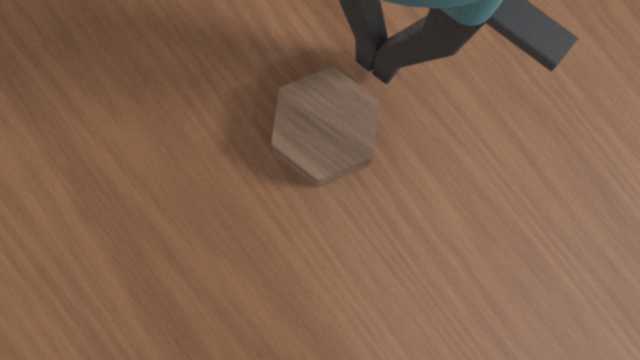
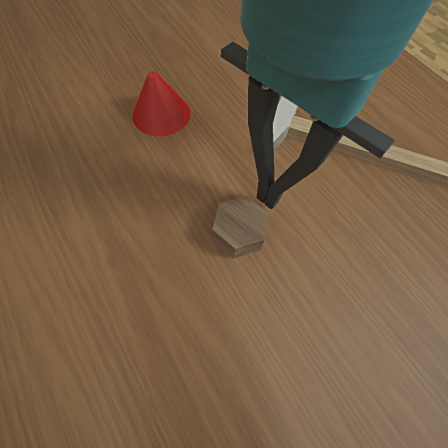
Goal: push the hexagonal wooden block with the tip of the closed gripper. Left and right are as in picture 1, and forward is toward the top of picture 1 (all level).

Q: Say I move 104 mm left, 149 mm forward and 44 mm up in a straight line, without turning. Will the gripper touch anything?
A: No.
